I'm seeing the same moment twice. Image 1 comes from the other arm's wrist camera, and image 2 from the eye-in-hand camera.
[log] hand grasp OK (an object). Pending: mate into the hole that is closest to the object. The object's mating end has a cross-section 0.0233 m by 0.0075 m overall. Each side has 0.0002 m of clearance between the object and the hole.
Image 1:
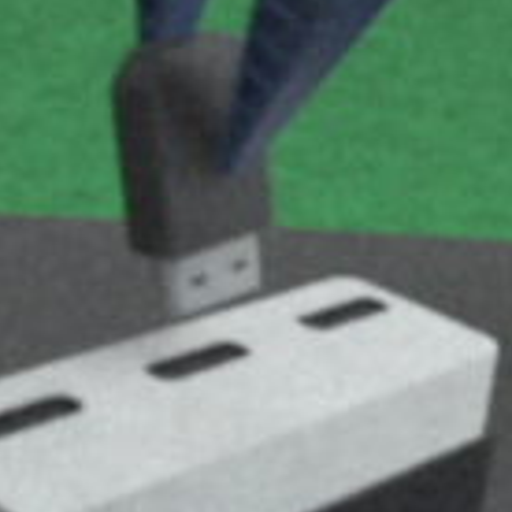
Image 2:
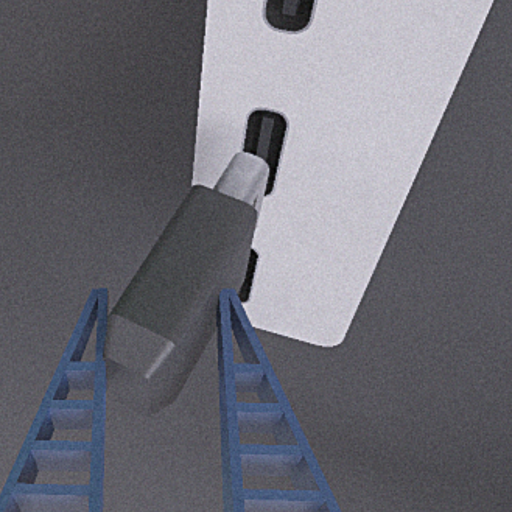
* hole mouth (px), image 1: [198, 360]
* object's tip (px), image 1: [208, 297]
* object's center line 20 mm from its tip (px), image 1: [197, 195]
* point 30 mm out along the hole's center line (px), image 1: [210, 212]
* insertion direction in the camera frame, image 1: [-0.07, 0.89, 0.45]
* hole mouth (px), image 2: [261, 155]
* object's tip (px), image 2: [246, 193]
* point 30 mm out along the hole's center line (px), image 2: [221, 260]
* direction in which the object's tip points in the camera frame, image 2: [0.51, -0.78, 0.35]
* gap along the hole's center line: 12.7 mm
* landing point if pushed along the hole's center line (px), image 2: [262, 150]
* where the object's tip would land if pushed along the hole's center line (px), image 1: [203, 359]
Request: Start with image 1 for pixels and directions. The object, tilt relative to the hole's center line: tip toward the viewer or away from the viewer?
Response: toward
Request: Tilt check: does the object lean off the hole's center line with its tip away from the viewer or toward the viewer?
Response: toward
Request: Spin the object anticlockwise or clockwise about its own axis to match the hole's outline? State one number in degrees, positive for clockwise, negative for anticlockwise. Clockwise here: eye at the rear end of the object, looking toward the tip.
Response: -1
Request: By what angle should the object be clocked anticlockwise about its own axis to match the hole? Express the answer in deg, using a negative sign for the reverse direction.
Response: +1
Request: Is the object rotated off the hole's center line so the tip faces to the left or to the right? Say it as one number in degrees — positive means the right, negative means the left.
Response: +10
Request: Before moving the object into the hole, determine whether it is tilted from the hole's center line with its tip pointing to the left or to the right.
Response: right
